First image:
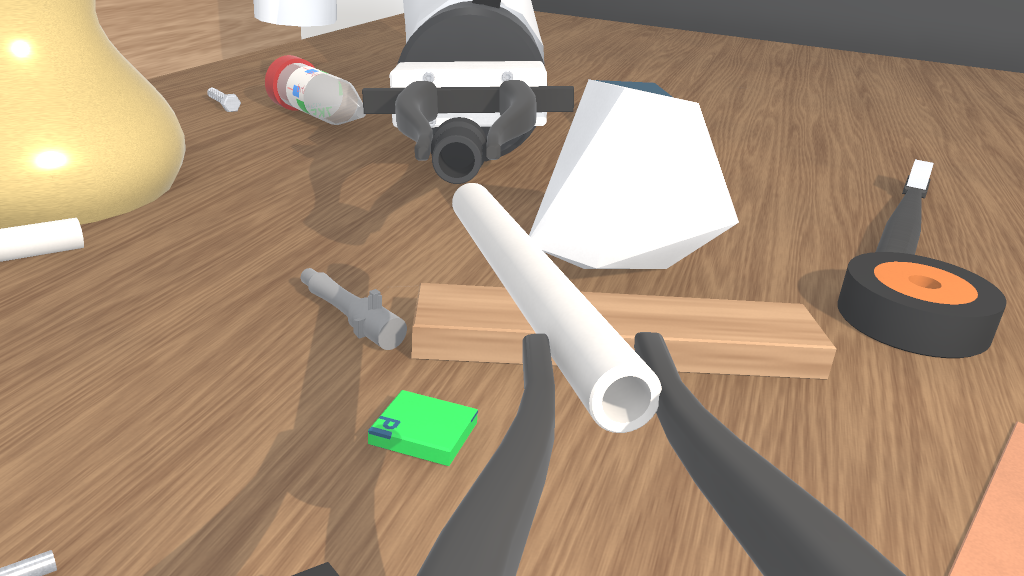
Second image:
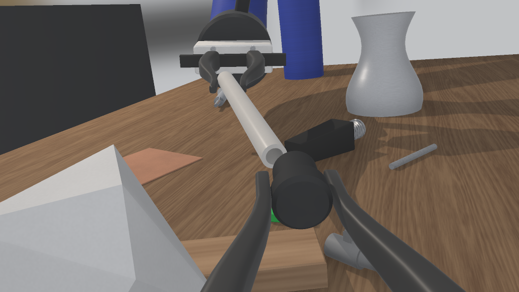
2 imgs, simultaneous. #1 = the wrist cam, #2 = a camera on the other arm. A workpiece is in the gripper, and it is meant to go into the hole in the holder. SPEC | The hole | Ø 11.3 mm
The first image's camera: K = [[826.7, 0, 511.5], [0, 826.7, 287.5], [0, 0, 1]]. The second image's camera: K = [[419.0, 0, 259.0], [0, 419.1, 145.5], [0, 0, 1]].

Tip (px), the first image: (471, 202)
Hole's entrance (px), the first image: (456, 160)
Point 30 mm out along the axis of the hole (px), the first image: (451, 185)
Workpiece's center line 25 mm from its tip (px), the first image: (488, 224)
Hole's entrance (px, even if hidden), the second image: (294, 170)
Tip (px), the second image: (274, 156)
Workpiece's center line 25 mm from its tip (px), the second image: (260, 133)
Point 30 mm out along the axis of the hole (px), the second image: (286, 140)
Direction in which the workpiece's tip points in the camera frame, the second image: [0.23, 0.40, -0.89]
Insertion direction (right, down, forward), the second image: [0.03, 0.37, -0.93]
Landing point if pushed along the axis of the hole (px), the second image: (278, 186)
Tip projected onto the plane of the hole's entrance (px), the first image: (474, 178)
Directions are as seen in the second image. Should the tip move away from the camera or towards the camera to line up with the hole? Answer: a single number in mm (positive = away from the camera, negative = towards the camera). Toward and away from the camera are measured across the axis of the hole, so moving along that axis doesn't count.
-4.8
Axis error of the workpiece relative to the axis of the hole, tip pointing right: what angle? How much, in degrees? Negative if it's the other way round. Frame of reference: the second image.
11
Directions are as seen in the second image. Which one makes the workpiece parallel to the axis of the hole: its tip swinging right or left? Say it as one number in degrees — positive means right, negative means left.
-11
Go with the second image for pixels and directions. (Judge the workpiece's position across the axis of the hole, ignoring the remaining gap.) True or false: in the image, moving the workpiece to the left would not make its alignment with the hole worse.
False
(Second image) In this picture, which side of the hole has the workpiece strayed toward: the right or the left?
It has strayed toward the left.
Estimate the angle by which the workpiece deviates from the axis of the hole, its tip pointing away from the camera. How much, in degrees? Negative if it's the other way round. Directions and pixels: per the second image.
5
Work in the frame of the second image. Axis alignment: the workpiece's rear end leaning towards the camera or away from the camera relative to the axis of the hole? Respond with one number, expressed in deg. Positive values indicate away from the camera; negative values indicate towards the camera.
-5
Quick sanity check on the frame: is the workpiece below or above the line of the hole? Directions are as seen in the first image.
Below
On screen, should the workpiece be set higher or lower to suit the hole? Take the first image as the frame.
higher
